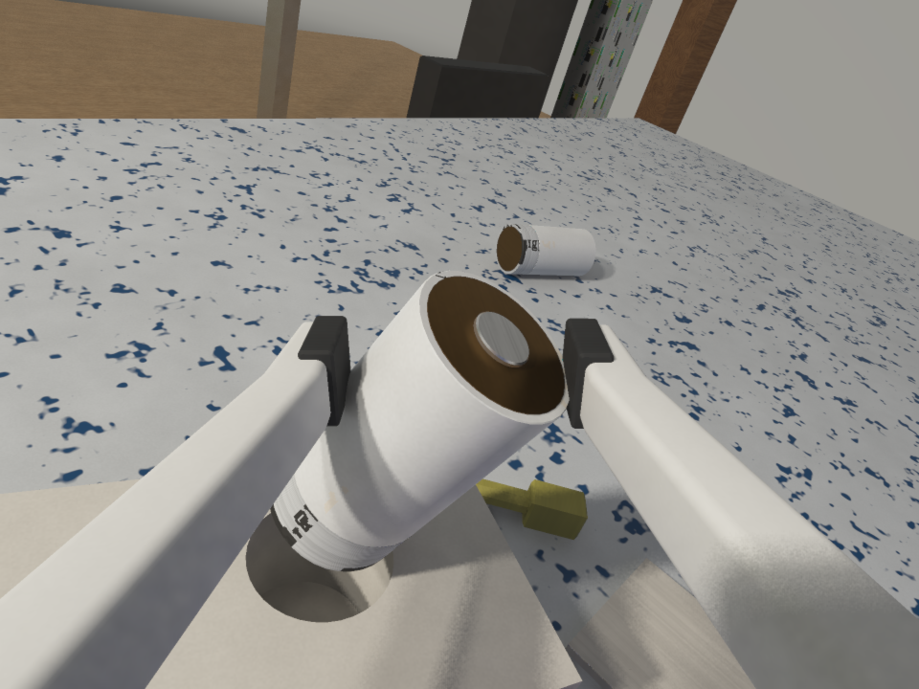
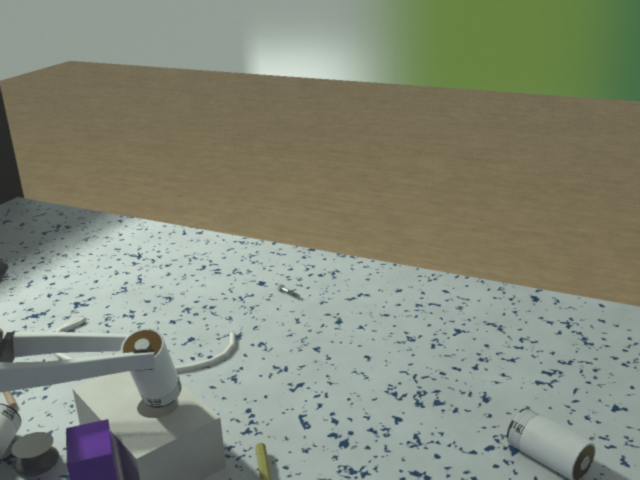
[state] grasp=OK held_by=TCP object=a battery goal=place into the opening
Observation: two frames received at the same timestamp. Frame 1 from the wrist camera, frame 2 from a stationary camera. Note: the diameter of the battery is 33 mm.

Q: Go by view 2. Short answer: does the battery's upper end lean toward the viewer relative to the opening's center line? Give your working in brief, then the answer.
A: If it were straight, the battery would be seen about 56° from end-on
It's seen about 37° from end-on
Its upper end leans 56 - 37 = 19° toward the viewer, so its bottom points away from the viewer
Answer: yes
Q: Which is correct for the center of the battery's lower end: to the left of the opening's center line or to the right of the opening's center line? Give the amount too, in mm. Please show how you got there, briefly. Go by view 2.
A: Bottom at [161, 390], opening at [158, 405]
Gap along the axis ≈ 13.8 mm
Pushed straight in, it lands at [163, 404]
Its miss has a component of 5.5 px to the right
Scale that way ≈ 1.26 px/mm
Offset = 5.5 / 1.26 = 4.4 mm
Answer: 4.4 mm right
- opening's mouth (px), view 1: [322, 554]
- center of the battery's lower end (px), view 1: [336, 501]
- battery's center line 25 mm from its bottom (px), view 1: [393, 445]
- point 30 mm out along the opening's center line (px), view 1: [344, 464]
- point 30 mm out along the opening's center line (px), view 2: [153, 374]
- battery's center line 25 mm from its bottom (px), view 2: [153, 372]
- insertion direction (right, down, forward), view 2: [0.04, 0.91, 0.42]
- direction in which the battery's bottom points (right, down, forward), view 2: [0.09, 0.69, 0.71]
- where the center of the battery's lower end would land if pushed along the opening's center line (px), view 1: [327, 539]
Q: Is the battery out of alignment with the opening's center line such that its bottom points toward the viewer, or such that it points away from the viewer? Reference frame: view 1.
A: away
